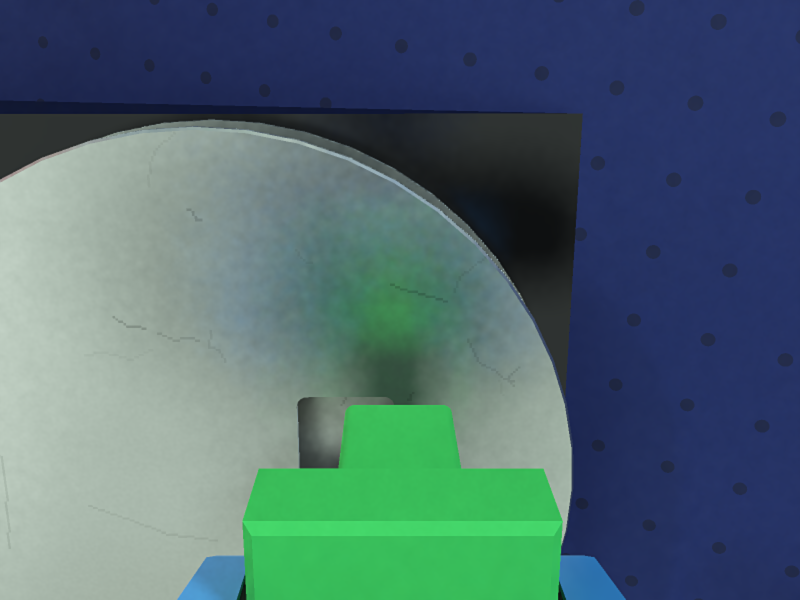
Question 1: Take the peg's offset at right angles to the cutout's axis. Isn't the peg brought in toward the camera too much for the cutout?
Yes
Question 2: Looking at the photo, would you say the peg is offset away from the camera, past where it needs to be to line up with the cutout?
No
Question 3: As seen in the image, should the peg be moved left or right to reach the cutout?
Left
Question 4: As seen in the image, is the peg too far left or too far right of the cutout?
Too far right
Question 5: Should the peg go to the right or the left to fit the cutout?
It should go to the left.
